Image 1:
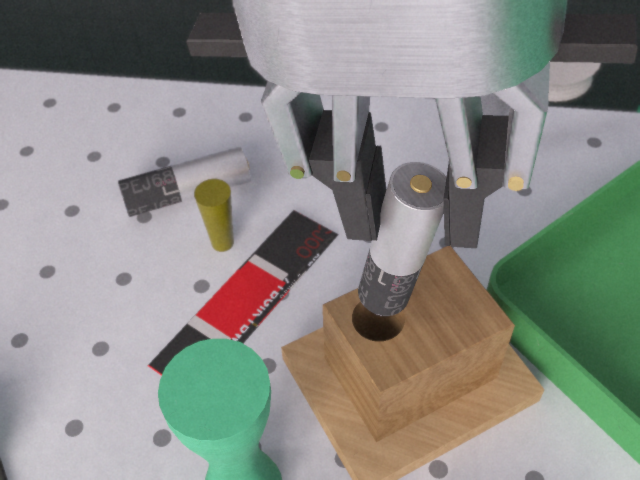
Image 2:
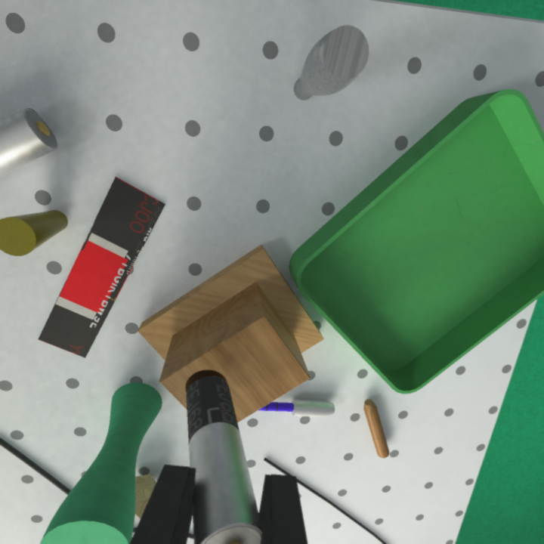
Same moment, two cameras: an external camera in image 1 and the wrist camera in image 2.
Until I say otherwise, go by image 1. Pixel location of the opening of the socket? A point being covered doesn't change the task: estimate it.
(378, 318)
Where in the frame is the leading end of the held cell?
(383, 293)
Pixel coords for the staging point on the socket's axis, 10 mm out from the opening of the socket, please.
(379, 305)
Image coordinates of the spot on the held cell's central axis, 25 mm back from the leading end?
(395, 259)
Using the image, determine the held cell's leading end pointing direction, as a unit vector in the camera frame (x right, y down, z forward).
[-0.11, 0.57, 0.81]
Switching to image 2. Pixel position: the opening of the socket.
(206, 387)
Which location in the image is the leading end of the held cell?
(208, 393)
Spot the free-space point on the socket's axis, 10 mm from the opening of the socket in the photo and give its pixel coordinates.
(205, 400)
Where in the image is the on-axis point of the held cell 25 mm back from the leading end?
(213, 433)
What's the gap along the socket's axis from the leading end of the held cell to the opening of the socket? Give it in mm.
11.2 mm
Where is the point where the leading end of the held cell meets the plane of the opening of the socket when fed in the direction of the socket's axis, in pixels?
(209, 379)
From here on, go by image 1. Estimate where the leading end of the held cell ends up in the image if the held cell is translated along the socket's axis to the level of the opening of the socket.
(382, 308)
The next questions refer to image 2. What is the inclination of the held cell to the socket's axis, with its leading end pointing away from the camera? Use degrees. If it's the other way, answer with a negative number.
0
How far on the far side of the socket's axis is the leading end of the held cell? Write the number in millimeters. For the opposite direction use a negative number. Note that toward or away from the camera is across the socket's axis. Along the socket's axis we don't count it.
-5.0
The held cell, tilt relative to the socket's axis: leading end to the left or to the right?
Left
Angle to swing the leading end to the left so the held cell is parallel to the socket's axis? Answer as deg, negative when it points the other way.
-8
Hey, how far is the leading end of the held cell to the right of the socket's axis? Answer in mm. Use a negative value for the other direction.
0.9
